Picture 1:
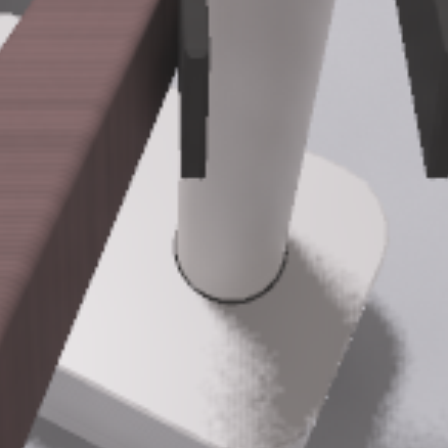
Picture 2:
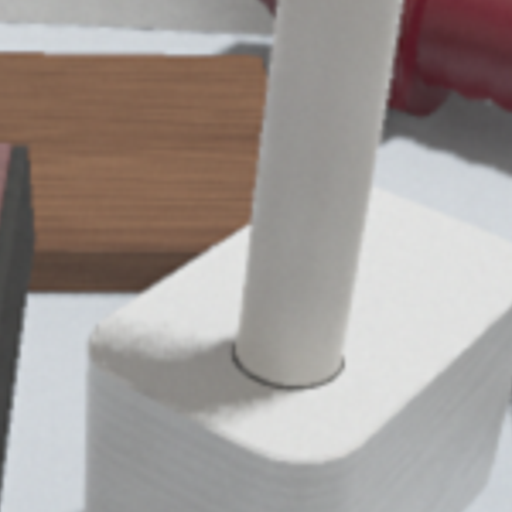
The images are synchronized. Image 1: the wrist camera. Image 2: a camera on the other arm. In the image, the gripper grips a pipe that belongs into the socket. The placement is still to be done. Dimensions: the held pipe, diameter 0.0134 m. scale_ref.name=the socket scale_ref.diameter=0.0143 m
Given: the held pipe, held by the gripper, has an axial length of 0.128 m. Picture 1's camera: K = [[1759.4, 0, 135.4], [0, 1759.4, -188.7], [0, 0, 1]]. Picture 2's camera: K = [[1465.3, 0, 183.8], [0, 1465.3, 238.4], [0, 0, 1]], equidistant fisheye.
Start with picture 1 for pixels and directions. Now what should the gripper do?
It's lined up and straight, so push it straight in.
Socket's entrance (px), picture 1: (230, 247)
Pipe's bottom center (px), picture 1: (230, 246)
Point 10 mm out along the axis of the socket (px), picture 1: (234, 222)
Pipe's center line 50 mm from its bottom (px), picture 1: (248, 88)
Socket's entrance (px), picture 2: (288, 355)
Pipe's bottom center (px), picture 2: (288, 353)
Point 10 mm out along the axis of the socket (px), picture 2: (296, 288)
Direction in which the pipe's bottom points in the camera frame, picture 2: [-0.08, 0.86, 0.51]
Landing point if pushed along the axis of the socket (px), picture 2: (288, 355)
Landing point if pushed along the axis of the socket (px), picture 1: (230, 247)
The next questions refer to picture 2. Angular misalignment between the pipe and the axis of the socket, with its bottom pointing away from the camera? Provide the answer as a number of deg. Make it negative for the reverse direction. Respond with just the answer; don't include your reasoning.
0
